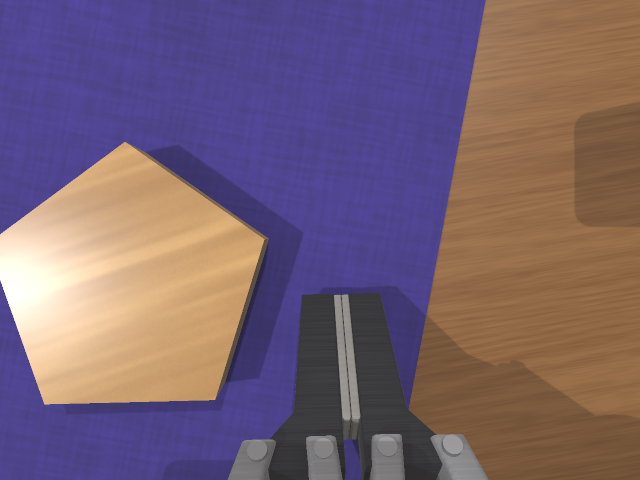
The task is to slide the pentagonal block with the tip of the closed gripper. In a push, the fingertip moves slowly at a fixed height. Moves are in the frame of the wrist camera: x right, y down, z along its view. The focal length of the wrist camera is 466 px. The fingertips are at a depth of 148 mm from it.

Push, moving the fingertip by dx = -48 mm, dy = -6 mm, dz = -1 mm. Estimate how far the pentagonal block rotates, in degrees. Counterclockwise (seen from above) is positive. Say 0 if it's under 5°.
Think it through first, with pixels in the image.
The push goes from (340, 306) to (189, 288).
In the image, it goes mostly left.
The center of mass is at (138, 283).
The push's line passes through the center of mass.
Pushing left, through the center of mass, slides it with almost no turn.
Answer: 0
